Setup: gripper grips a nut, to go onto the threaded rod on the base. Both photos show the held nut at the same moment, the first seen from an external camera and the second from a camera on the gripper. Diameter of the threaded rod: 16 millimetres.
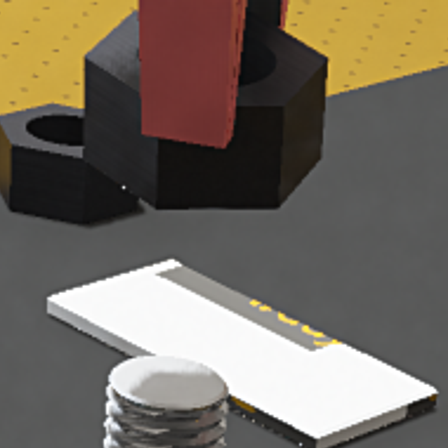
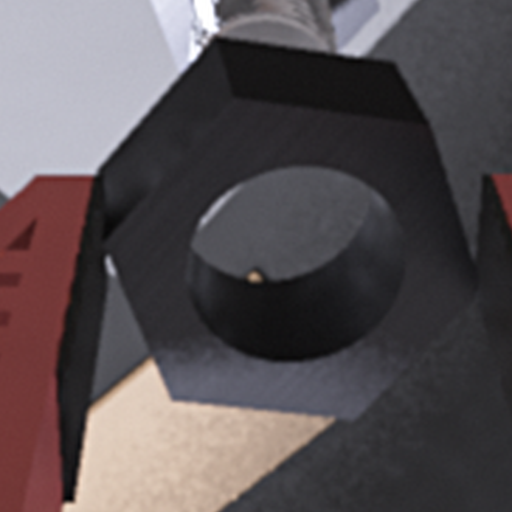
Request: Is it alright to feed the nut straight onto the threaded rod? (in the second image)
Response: Not yet. Swing the nut's back end 6° left, pivoting on its leading end. Move the nut 0.0023 m to the far side. Then slide it straight on.
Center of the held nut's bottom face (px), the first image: (203,161)
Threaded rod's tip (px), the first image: (168,379)
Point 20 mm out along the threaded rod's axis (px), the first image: (179,234)
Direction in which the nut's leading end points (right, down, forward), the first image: [-0.10, 0.75, 0.66]
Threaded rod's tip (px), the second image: (264,89)
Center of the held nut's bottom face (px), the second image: (272,191)
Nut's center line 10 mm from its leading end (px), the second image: (290,246)
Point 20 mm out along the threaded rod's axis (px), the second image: (268,168)
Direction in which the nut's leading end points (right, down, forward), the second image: [-0.11, -0.43, 0.89]
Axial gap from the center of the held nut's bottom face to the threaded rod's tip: 0.0301 m
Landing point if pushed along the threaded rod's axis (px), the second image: (266,67)
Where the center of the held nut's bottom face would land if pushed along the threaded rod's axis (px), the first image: (186,383)
